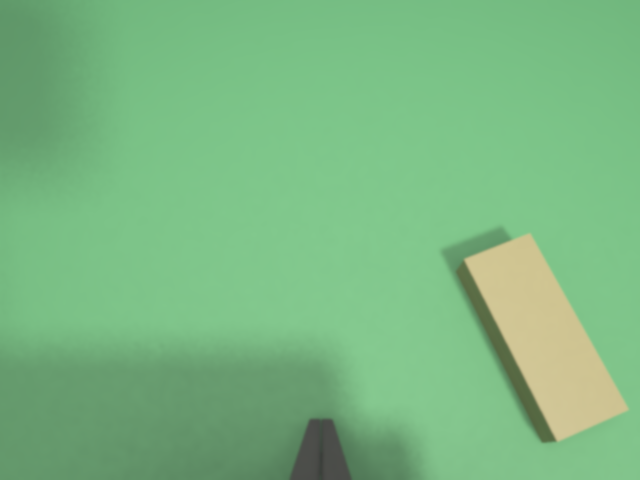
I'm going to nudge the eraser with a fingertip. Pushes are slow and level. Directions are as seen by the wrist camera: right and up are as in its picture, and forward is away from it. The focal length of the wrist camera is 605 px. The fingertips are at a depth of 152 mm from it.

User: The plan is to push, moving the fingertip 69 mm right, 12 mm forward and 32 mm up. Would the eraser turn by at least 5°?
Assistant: Yes

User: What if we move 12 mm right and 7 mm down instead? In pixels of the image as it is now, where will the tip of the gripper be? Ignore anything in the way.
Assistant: (370, 452)

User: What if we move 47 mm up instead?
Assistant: (320, 239)

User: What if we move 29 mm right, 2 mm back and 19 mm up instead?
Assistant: (439, 351)

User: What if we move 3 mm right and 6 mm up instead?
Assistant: (333, 404)

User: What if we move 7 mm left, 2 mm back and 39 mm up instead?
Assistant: (292, 270)
